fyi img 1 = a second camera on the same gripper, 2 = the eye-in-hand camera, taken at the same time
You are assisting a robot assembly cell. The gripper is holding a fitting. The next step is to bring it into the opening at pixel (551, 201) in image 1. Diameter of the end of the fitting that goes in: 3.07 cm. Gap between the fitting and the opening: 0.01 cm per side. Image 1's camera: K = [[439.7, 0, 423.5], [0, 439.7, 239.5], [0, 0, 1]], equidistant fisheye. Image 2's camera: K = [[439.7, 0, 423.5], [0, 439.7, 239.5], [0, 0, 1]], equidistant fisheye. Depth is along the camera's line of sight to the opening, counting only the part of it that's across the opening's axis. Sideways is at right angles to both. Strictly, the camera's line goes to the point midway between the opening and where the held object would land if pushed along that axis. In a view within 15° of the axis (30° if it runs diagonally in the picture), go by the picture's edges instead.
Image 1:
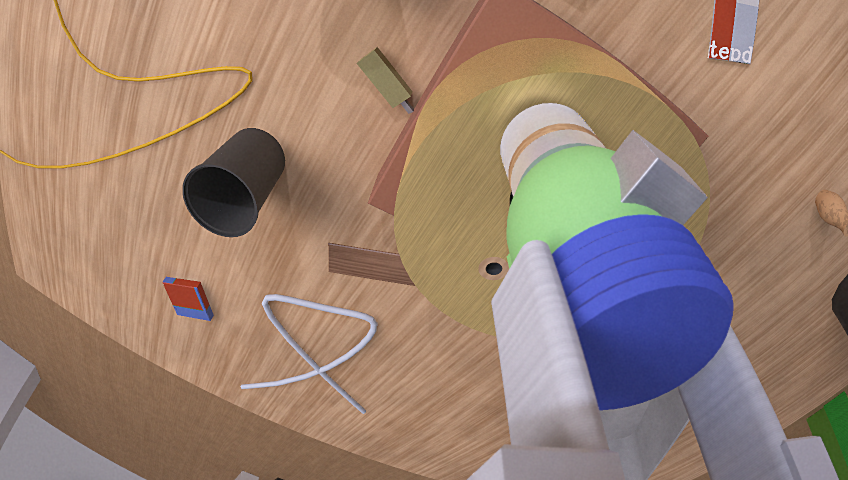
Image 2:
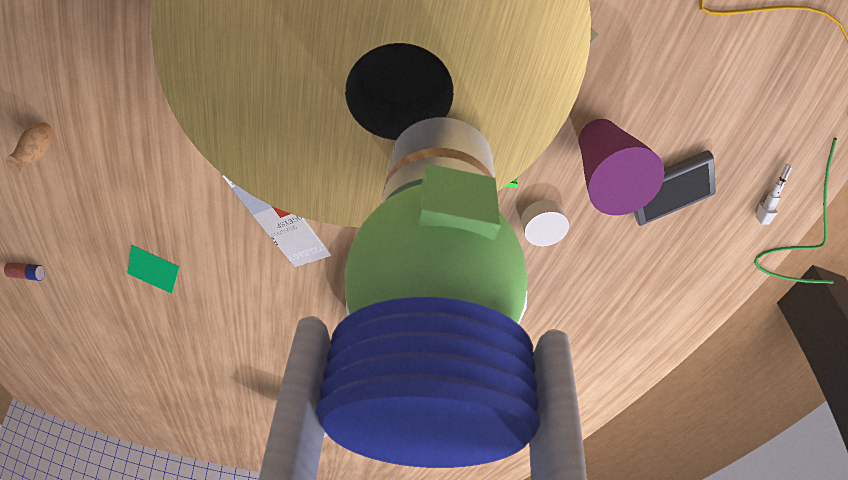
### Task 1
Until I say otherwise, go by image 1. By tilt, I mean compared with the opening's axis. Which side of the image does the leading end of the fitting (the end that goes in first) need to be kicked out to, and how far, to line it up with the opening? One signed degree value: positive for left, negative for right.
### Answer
-4°
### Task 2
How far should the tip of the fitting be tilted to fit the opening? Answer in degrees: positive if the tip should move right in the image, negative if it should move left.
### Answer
+4°
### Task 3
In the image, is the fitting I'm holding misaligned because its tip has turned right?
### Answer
No
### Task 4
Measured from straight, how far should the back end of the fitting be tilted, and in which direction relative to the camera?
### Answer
2°, toward the camera
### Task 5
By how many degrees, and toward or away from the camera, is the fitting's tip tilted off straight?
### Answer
2 degrees, toward the camera.
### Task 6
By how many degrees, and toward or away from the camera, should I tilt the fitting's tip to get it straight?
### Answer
2 degrees, away from the camera.
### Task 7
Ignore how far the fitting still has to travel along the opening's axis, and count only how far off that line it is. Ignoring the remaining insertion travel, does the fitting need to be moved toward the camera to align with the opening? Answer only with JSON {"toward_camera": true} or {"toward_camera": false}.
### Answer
{"toward_camera": false}
